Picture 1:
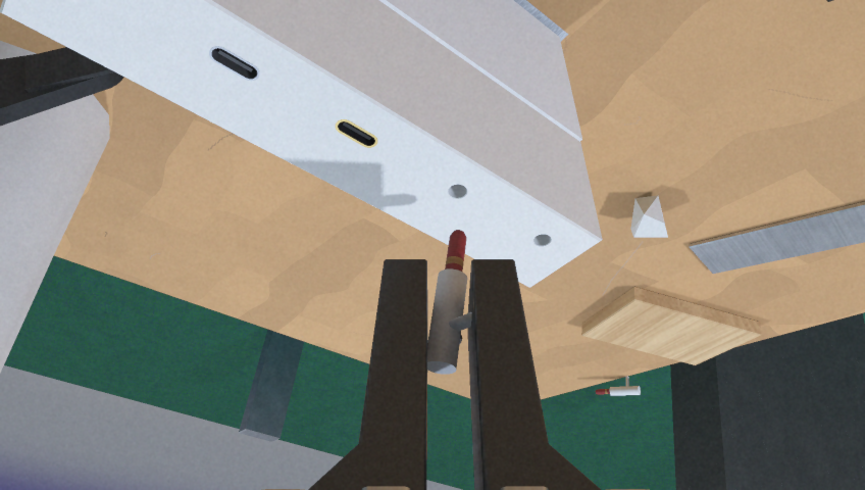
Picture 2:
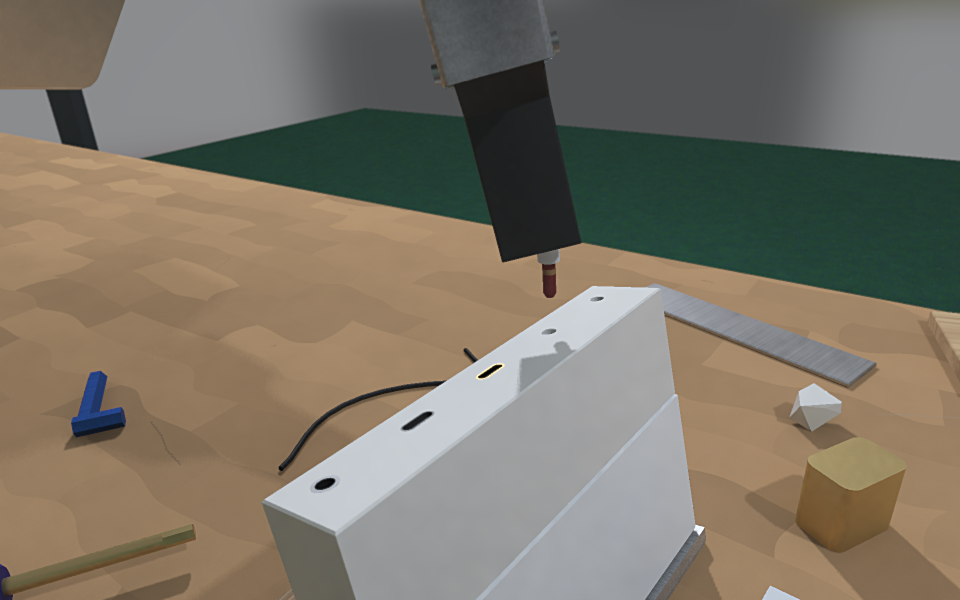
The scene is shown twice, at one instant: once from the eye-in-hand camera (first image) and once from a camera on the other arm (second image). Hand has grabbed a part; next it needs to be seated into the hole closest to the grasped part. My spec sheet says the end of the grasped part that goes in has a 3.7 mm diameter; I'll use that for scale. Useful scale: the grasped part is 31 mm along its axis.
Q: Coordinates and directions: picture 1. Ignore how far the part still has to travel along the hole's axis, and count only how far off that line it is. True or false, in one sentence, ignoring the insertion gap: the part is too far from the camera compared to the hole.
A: True, it is too far from the camera.
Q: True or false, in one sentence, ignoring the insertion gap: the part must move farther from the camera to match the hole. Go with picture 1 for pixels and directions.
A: False, it must not move farther from the camera.
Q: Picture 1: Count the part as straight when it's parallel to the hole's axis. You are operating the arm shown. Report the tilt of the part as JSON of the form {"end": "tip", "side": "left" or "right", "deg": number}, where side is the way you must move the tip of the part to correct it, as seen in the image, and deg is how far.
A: {"end": "tip", "side": "left", "deg": 8}
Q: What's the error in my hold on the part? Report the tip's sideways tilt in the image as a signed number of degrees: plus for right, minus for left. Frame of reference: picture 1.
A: 8°
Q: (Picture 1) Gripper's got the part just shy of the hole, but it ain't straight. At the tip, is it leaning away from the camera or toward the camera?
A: Toward
